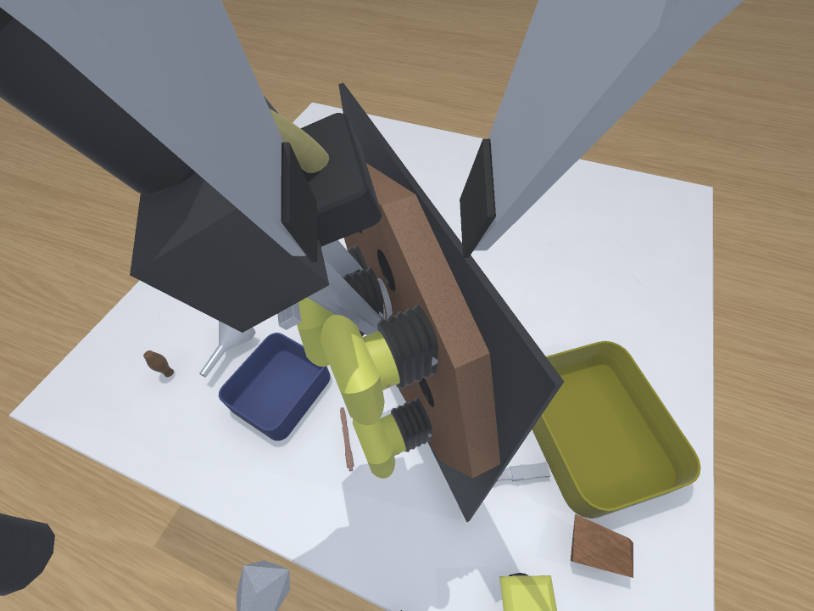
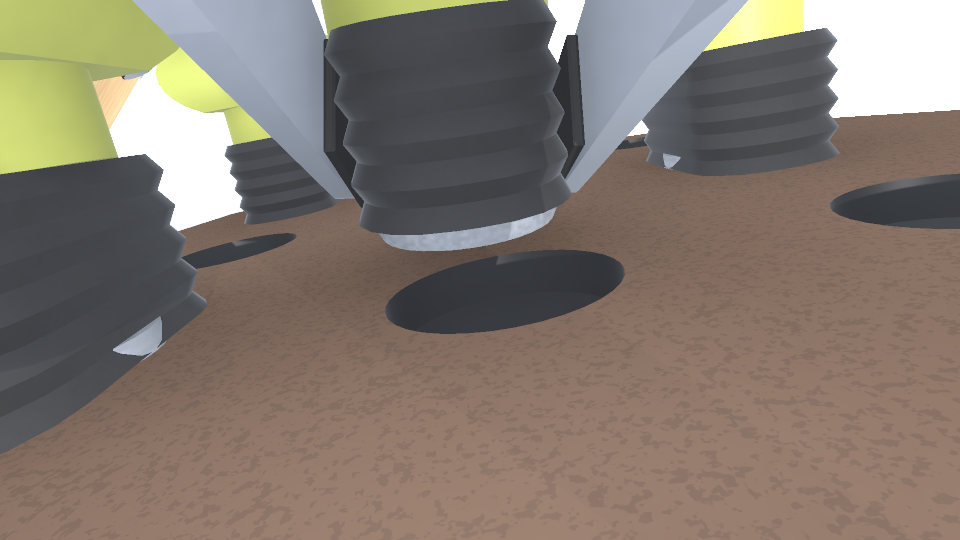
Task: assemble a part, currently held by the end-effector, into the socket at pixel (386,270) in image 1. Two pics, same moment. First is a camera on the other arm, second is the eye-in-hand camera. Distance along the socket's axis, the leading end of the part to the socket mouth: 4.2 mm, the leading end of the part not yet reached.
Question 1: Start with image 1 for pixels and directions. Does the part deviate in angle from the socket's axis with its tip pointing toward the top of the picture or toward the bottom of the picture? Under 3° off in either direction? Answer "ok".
Down
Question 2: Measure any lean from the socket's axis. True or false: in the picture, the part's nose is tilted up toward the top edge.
False
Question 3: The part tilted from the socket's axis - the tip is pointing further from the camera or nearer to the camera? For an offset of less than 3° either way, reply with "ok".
ok
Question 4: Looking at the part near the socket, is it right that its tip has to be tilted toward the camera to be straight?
Yes
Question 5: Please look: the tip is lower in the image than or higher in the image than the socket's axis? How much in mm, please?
Lower, 18 mm
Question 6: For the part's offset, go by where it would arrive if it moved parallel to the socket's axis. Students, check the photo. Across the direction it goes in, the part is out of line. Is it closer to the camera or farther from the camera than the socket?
Farther
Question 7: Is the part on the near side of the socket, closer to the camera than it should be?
No
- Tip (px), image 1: [384, 297]
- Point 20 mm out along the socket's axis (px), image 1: [359, 280]
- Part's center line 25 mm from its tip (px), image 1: [352, 307]
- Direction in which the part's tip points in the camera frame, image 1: [0.92, -0.28, 0.26]
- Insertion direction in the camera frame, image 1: [0.91, -0.36, 0.22]
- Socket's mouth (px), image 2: [502, 284]
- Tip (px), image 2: [468, 222]
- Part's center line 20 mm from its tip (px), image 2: [450, 104]
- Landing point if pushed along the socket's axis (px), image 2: [472, 246]
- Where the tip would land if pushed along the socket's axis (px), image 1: [390, 295]
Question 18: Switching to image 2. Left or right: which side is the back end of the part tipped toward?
Right
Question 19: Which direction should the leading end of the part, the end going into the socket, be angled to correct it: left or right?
right
